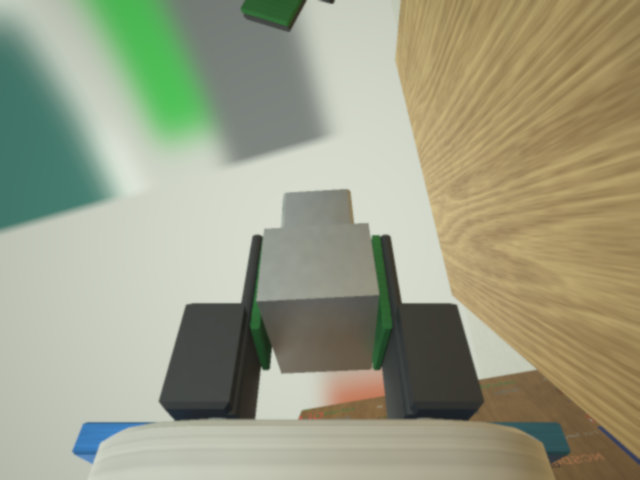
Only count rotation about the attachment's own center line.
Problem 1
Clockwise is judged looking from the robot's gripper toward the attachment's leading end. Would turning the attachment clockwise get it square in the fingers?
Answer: yes
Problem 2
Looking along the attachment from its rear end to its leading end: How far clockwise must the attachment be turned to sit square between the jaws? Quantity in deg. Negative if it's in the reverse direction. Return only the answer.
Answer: 3
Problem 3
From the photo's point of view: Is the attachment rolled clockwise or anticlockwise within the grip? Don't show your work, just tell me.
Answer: anticlockwise
